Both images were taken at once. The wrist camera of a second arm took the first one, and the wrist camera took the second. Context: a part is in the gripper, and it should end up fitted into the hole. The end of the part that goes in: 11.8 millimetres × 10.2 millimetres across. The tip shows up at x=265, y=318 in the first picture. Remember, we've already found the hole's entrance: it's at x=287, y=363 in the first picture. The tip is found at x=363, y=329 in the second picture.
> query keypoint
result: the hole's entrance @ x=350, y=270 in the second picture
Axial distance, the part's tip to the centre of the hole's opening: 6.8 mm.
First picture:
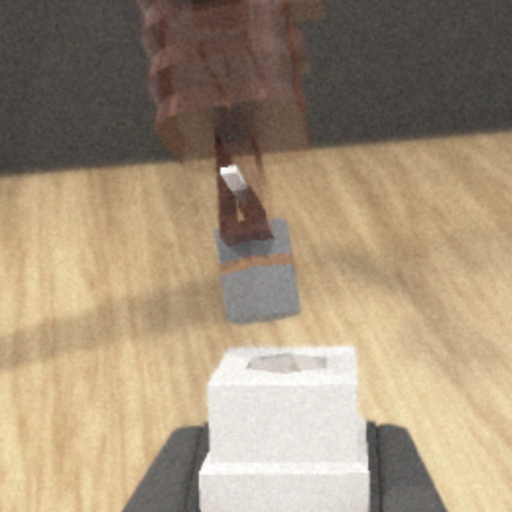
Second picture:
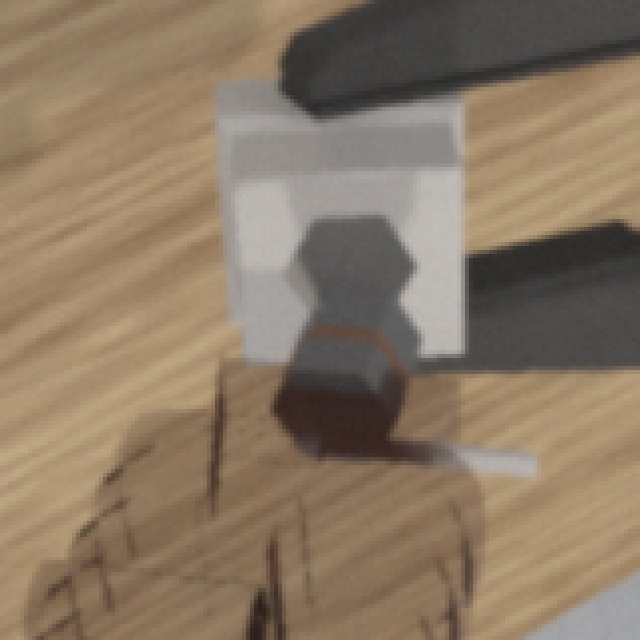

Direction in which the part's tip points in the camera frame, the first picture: [0.15, 0.99, -0.06]

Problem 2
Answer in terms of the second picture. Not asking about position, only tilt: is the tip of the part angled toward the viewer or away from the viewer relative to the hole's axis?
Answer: Toward

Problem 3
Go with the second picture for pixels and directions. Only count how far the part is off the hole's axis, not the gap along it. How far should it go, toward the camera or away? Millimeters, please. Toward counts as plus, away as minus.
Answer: +3 mm
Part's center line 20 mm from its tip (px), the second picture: x=316, y=464
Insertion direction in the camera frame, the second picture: [-0.04, -0.52, 0.85]
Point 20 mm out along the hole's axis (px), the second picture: x=365, y=370
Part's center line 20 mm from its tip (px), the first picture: x=245, y=183
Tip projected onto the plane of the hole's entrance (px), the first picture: x=266, y=364

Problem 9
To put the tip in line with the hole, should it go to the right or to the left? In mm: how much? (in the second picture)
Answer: 0 mm
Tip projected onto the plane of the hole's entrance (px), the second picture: x=358, y=296

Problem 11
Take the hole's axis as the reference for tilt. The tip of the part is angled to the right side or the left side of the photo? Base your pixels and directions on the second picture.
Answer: It is angled to the right side.

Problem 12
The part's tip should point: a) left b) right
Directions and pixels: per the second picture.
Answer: a
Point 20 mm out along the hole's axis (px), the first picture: x=283, y=226

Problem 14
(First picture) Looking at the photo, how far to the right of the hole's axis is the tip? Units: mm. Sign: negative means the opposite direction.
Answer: -3
